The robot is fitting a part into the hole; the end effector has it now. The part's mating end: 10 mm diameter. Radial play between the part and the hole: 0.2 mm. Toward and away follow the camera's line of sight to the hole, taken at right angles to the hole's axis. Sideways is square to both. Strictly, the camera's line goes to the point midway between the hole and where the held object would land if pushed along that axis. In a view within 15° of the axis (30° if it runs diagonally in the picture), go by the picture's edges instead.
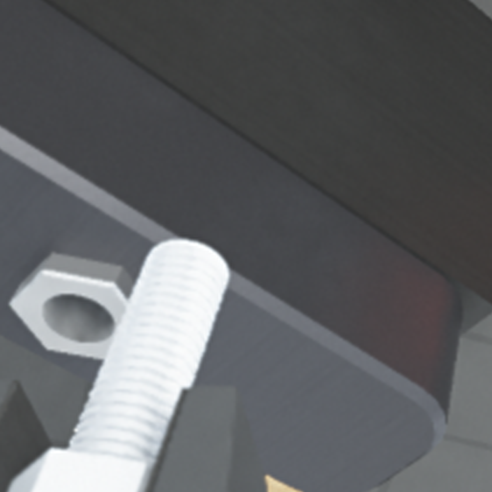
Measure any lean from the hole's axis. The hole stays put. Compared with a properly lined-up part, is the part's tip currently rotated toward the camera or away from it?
The tip is rotated 3° toward the camera.
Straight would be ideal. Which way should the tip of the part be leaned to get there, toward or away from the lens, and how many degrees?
Away from the lens, 3°
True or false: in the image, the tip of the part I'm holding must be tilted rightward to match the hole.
True
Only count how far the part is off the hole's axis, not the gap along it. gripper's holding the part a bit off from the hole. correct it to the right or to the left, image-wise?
to the left
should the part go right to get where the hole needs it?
no
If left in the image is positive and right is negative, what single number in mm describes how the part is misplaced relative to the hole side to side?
-9.8 mm
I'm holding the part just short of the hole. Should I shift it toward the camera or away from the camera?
I should shift it away from the camera.
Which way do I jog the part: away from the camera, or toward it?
away
